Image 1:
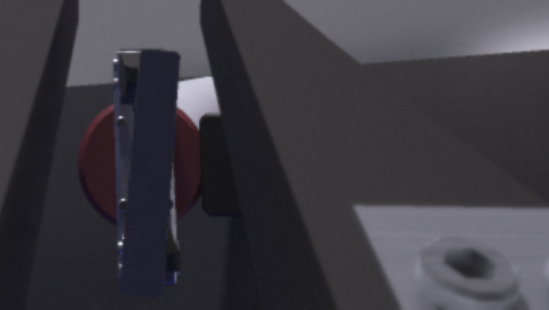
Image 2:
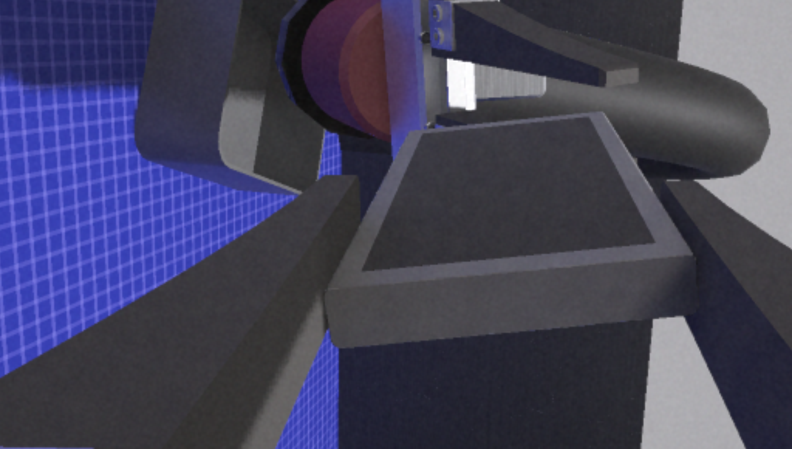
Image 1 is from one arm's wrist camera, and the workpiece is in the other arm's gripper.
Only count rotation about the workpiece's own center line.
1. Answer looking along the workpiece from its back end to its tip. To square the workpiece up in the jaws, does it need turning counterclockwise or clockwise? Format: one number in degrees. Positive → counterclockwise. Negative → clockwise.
-7
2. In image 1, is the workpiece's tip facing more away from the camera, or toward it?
toward
